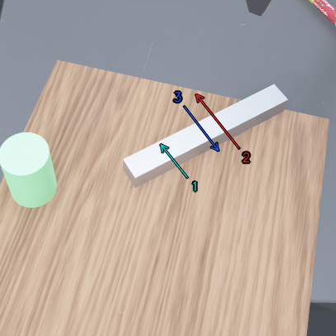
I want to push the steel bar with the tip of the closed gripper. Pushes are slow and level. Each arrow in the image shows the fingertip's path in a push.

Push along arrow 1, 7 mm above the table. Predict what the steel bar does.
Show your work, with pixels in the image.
The push goes from (187, 177) to (161, 144).
In the image, it goes mostly up.
The center of mass is at (207, 134).
The push's line passes left of the center of mass.
Pushing up, left of the center of mass, turns it clockwise.
Answer: It slides, and turns clockwise by about 20° (seen from above).
